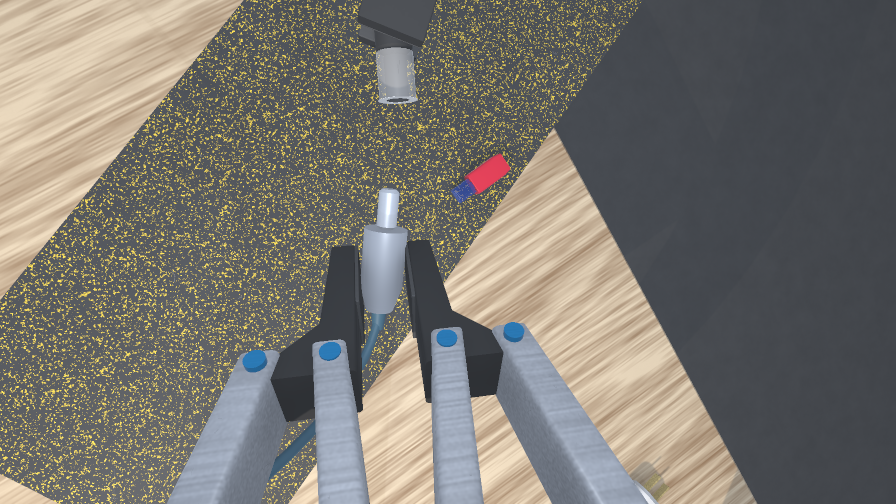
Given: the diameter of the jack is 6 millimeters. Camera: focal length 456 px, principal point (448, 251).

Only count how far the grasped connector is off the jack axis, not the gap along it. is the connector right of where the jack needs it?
no

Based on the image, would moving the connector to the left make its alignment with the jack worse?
Yes

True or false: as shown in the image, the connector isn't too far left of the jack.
False

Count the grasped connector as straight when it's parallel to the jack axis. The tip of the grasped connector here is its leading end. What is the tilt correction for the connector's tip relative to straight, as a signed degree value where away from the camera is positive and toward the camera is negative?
+6°

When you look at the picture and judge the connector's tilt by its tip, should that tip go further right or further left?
The tip should go further left.

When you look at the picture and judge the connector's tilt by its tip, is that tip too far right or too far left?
The tip is too far right.

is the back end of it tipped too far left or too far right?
left
